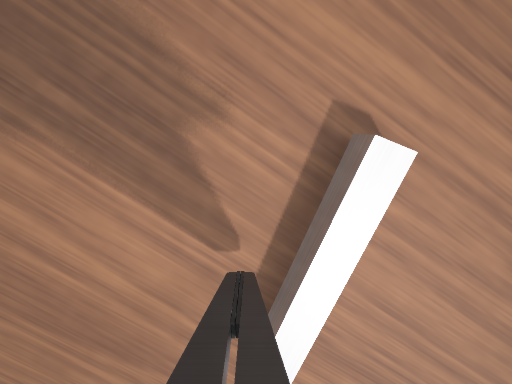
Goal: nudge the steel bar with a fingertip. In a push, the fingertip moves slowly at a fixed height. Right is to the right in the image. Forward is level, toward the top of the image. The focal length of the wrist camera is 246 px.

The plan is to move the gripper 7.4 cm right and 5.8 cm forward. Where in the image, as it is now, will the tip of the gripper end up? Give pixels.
[394, 170]

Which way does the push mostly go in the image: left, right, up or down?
right

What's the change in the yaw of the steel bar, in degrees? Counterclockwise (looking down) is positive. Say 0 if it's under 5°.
-16
